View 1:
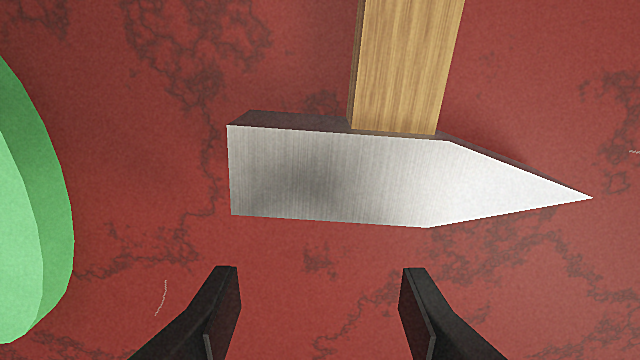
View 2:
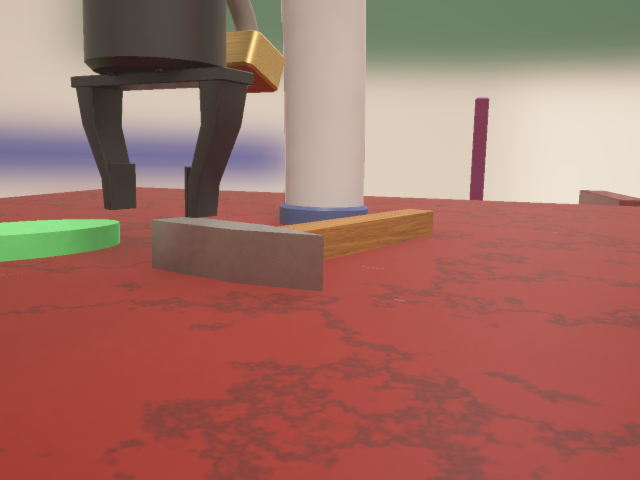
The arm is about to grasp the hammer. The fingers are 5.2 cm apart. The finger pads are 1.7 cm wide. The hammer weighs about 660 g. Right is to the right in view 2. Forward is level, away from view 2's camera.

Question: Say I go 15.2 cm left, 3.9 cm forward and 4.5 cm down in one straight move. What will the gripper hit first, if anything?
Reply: The oval plastic block
